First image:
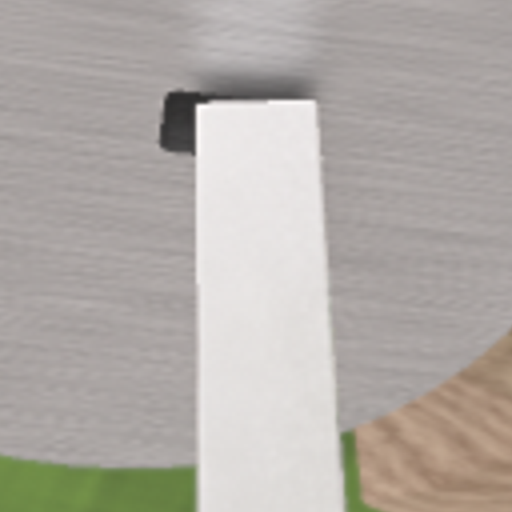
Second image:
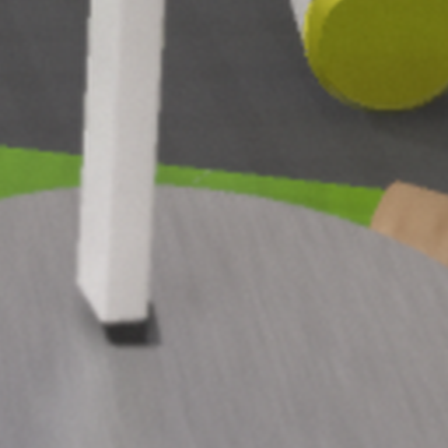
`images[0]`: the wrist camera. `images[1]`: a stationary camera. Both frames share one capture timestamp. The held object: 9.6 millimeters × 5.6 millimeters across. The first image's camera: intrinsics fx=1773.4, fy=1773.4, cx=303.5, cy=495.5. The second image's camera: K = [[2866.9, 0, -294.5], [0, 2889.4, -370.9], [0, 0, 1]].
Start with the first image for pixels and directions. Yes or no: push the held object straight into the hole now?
No. Twist the held object 10° clockwise, as seen from its back end. Shift the held object 2.5 mm left and 1.5 mm away from the camera. Then guide it straight in.
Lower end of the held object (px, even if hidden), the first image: (257, 124)
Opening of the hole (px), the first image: (226, 128)
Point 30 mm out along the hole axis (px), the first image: (224, 413)
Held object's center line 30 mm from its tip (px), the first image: (268, 414)
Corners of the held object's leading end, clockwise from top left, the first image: (201, 104), (311, 100), (311, 145), (204, 148)
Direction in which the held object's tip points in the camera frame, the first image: [-0.04, -0.80, 0.60]
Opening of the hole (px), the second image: (129, 321)
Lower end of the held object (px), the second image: (111, 301)
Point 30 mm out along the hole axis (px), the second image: (143, 87)
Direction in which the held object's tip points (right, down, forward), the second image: [0.00, 0.96, 0.29]
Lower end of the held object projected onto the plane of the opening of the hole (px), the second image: (111, 311)
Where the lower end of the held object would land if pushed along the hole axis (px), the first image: (257, 114)
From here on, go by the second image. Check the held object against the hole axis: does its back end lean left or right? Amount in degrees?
0°
